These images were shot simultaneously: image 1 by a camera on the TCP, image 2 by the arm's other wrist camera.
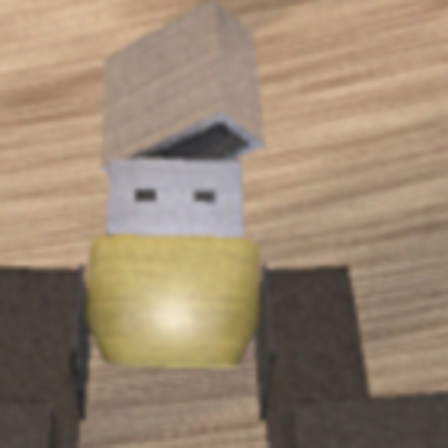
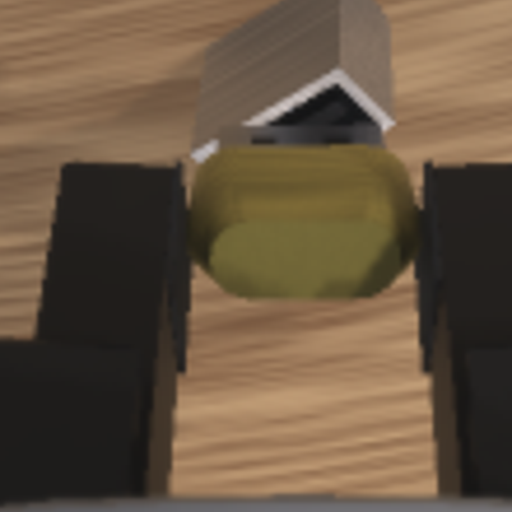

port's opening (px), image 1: (182, 158)
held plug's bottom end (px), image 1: (176, 165)
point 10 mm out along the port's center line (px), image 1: (184, 215)
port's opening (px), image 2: (291, 140)
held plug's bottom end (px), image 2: (299, 153)
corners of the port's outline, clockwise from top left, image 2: (207, 156), (336, 81), (377, 122), (249, 194)
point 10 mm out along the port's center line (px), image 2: (288, 197)
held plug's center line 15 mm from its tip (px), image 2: (302, 204)
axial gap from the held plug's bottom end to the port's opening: 2 mm
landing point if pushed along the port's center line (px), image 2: (300, 143)
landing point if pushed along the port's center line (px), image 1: (175, 156)

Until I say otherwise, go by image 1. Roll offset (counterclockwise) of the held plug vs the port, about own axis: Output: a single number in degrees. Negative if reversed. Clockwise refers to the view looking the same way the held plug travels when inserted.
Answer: -38

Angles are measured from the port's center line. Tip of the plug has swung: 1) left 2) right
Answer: 2

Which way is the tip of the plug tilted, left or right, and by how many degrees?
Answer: Right, 3 degrees

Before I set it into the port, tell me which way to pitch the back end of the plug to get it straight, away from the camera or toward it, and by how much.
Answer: Toward the camera by 19°

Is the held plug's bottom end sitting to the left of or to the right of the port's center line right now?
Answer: left
